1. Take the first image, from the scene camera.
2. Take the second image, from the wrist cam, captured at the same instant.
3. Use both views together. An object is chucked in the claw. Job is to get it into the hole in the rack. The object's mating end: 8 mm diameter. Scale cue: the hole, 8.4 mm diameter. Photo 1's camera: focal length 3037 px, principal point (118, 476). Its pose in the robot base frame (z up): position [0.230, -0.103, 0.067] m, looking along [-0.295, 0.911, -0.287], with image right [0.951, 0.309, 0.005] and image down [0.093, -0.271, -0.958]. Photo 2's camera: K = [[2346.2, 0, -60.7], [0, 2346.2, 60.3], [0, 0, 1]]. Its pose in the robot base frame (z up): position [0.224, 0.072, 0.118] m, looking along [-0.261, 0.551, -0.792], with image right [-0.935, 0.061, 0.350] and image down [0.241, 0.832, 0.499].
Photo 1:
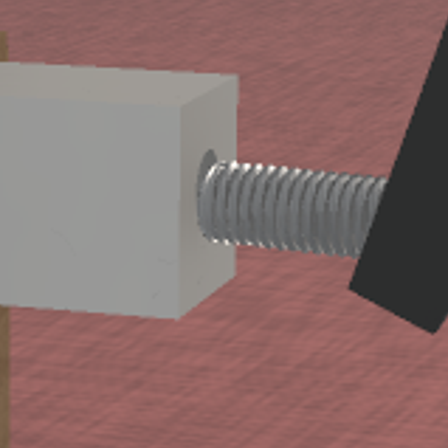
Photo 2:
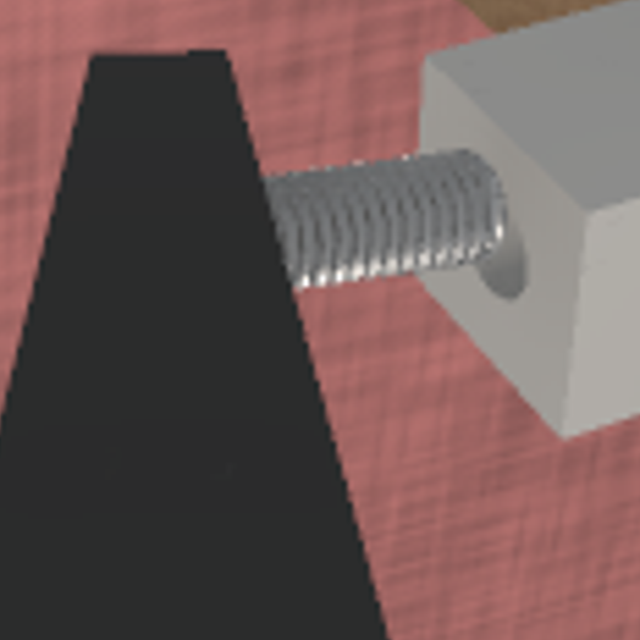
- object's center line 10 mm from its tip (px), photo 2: (347, 223)
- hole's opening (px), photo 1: (207, 193)
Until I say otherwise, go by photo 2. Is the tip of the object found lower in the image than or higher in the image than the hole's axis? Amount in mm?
higher, 2.7 mm
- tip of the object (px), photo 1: (214, 201)
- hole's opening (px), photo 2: (493, 242)
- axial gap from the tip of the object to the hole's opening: 1.8 mm
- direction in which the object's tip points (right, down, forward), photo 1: [-0.88, -0.14, 0.45]
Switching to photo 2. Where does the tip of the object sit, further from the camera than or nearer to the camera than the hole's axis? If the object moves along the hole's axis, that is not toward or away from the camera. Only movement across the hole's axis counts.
nearer
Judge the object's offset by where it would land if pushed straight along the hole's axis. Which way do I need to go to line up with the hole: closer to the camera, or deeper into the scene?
Deeper into the scene.
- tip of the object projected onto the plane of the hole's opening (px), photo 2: (498, 199)
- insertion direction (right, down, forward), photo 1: [-0.95, -0.09, 0.29]
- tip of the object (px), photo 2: (475, 205)
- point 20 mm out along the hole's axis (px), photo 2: (233, 320)
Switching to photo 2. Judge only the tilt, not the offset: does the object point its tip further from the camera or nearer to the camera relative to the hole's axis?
further
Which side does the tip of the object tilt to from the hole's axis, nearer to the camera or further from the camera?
further
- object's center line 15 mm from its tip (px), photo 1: (359, 216)
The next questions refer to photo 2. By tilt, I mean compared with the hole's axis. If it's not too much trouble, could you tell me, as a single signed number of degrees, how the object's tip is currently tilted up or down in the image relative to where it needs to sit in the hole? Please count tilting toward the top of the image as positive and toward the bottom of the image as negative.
-7.3°
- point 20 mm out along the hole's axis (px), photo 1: (410, 207)
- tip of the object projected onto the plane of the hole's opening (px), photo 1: (196, 199)
